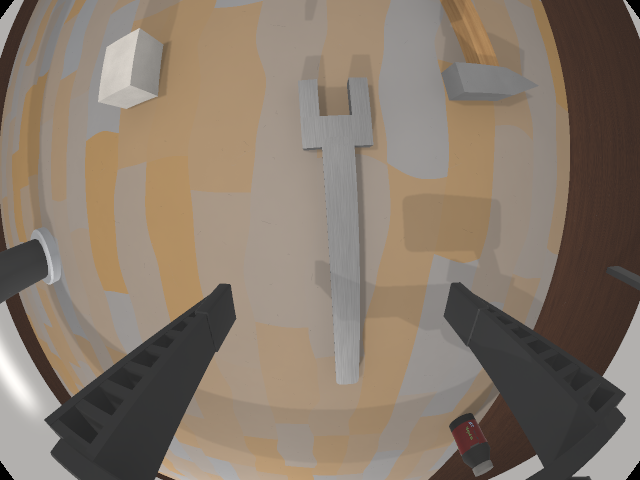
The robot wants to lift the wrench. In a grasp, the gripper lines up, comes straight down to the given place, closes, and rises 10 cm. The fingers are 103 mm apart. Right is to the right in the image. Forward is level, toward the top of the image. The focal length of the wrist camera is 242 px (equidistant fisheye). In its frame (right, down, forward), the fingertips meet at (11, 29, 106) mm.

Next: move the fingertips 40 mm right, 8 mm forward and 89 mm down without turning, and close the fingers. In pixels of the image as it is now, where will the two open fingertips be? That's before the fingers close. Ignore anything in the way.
(320, 238) and (441, 239)

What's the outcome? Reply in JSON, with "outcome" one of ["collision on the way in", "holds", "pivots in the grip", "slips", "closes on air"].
{"outcome": "holds"}

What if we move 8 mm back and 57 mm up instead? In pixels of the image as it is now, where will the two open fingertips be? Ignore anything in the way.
(185, 408) and (504, 395)

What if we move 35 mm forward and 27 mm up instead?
(194, 248) and (494, 249)
